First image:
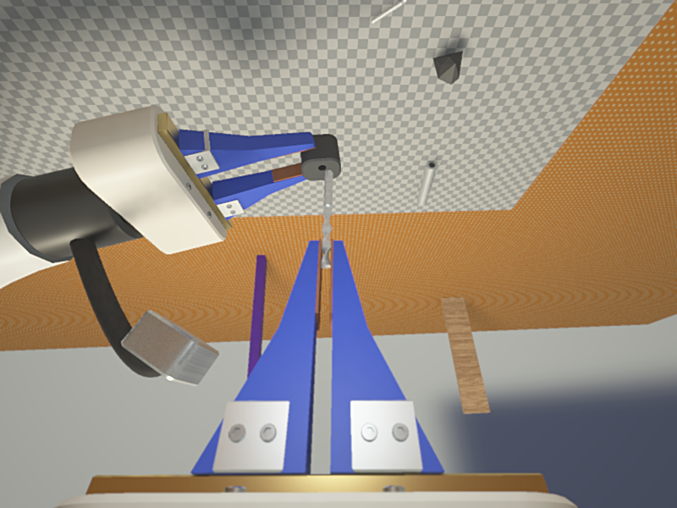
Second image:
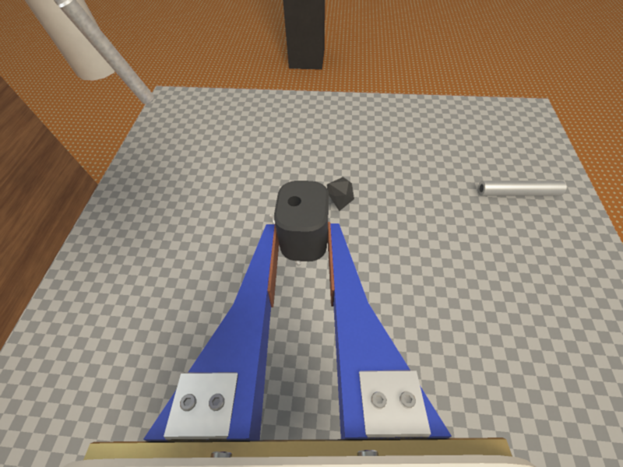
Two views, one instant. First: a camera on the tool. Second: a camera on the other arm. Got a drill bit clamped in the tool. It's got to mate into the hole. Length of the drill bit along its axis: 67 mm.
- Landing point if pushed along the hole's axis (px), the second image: (194, 194)
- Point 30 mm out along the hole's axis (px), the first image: (325, 201)
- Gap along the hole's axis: 45 mm
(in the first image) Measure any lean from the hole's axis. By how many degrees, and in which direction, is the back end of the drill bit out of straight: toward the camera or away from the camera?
15°, toward the camera
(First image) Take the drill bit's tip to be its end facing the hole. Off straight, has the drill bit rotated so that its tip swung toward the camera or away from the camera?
Away from the camera
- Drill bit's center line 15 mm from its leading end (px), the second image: (112, 57)
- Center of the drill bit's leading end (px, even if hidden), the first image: (328, 173)
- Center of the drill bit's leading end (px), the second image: (149, 100)
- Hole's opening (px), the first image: (322, 167)
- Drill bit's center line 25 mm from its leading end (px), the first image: (328, 202)
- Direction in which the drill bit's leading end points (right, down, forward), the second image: [0.28, 0.50, 0.82]
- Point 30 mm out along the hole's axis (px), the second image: (288, 145)
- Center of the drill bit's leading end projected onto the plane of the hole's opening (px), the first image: (322, 116)
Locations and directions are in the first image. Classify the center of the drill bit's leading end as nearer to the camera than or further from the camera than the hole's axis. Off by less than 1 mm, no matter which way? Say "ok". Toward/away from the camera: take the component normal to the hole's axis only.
Nearer
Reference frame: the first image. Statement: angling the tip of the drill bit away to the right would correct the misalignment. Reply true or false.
false
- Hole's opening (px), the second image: (294, 201)
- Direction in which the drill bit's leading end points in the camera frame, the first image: [0.00, -0.72, 0.69]
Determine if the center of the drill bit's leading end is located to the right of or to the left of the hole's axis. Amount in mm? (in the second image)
41 mm left
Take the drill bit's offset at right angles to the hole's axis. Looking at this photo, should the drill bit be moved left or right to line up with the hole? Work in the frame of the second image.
It should be moved right.
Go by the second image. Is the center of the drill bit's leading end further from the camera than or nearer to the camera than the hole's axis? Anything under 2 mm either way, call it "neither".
Further
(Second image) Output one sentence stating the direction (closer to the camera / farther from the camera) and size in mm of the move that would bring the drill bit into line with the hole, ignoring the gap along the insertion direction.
Move it 20 mm closer to the camera.
